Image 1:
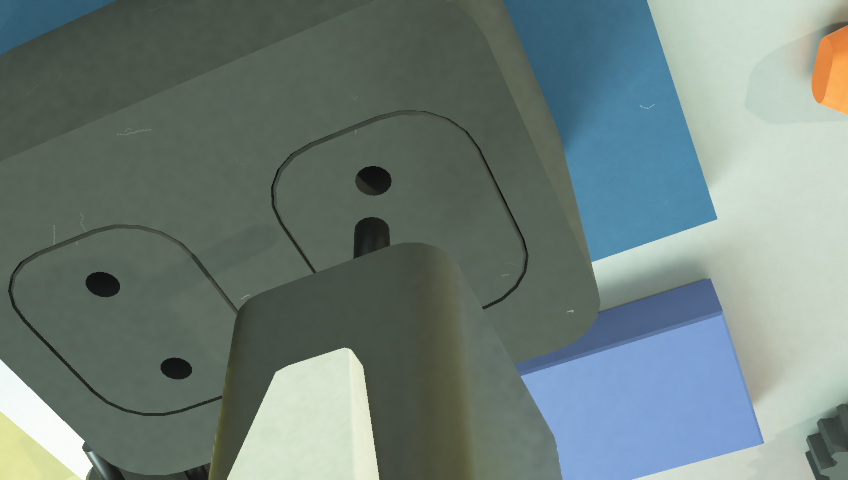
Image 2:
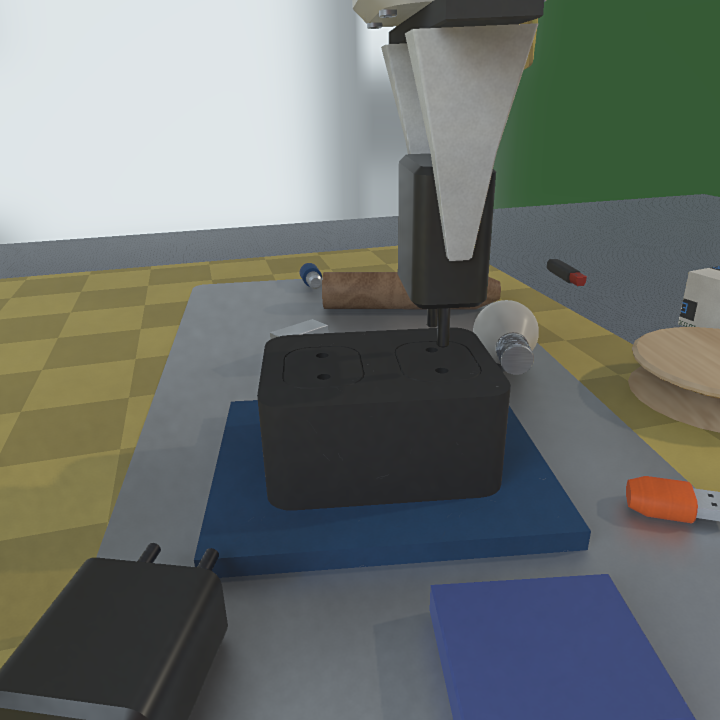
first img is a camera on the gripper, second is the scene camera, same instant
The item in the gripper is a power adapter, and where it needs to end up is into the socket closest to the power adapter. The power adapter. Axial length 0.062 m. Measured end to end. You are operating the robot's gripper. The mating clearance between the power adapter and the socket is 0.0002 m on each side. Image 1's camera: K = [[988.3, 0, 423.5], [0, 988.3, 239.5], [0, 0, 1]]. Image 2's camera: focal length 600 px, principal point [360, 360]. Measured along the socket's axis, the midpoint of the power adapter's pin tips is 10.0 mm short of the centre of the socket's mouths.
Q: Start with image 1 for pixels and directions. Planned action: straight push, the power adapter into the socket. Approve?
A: Yes. It's lined up and straight, so guide it straight in.
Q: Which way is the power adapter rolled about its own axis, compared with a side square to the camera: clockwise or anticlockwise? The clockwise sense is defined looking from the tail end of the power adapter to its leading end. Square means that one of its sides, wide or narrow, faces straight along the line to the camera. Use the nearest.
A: Anticlockwise
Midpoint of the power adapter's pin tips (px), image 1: [403, 280]
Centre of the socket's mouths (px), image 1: [403, 231]
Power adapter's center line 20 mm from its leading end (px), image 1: [406, 395]
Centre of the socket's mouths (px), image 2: [436, 359]
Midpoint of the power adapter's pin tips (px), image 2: [437, 335]
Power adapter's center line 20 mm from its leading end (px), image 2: [439, 283]
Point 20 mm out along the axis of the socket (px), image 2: [438, 309]
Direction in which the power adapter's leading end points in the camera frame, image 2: [0.02, 0.91, 0.42]
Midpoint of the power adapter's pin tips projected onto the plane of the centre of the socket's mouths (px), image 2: [436, 359]
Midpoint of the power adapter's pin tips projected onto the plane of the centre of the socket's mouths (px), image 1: [403, 232]
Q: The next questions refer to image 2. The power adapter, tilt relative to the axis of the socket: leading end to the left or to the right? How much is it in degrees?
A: 0 degrees
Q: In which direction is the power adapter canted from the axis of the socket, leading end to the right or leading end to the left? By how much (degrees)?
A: 0 degrees
